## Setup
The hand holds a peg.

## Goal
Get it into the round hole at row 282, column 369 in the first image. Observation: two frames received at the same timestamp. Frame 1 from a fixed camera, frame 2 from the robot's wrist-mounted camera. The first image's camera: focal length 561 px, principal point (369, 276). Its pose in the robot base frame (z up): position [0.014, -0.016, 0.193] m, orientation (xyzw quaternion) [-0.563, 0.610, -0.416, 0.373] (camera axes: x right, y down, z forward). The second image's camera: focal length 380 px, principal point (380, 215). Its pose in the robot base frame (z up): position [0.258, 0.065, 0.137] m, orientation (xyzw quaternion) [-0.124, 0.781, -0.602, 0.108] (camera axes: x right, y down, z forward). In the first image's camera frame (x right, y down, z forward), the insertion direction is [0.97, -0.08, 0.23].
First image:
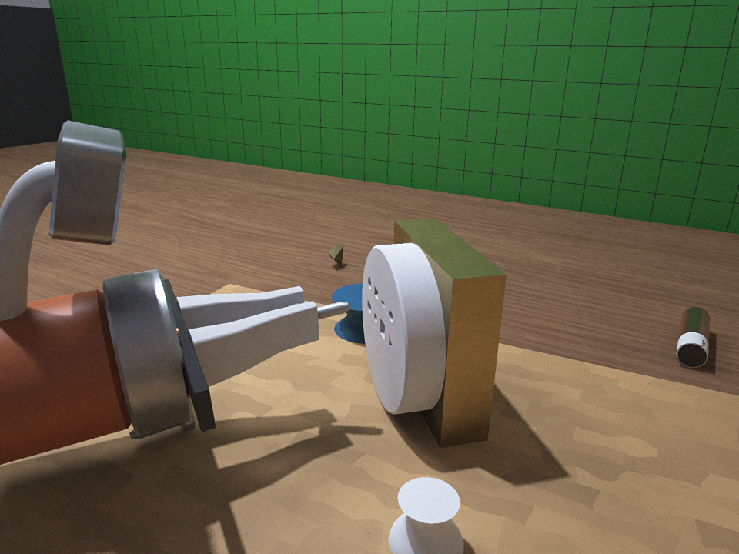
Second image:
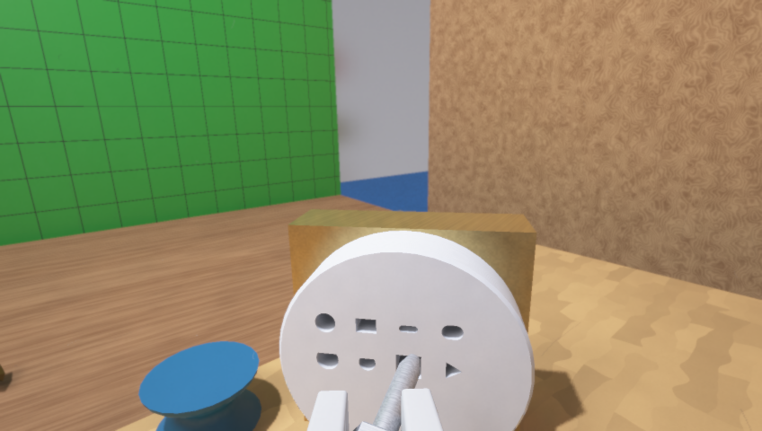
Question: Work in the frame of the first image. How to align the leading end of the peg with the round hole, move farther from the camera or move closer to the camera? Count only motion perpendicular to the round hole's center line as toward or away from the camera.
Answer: Farther
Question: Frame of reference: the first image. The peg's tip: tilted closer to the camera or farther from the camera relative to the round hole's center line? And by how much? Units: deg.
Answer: 19 degrees closer
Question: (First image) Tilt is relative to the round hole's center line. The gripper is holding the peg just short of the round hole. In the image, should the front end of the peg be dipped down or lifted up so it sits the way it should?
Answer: down
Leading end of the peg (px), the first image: (348, 306)
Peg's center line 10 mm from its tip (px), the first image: (330, 310)
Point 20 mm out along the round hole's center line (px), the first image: (336, 285)
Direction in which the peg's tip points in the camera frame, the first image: [0.97, -0.24, -0.10]
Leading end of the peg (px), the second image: (414, 358)
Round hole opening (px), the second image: (325, 322)
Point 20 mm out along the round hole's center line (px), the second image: (305, 355)
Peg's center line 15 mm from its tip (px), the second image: (395, 402)
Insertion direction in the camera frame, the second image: [0.17, -0.25, 0.95]
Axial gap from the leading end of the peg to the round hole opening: 20 mm
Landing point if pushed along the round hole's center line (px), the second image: (419, 323)
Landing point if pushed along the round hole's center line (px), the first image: (385, 302)
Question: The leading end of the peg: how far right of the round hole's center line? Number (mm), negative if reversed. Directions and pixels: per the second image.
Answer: 31
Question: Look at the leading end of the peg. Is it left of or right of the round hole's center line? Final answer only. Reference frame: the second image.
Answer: Right
